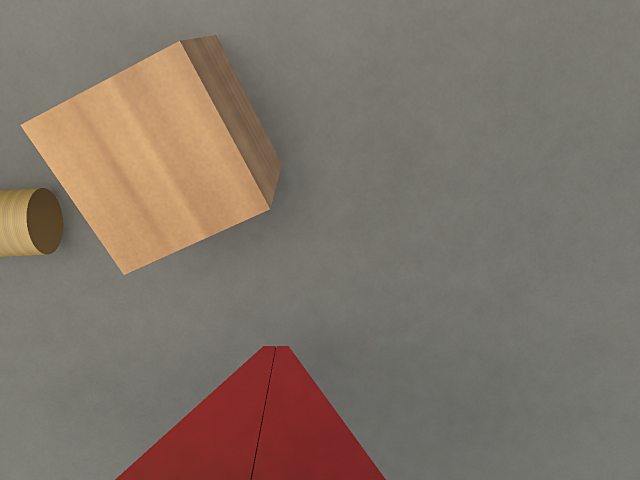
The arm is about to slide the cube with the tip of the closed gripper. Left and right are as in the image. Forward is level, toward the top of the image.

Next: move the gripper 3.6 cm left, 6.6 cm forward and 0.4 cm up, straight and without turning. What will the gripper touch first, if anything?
The cube
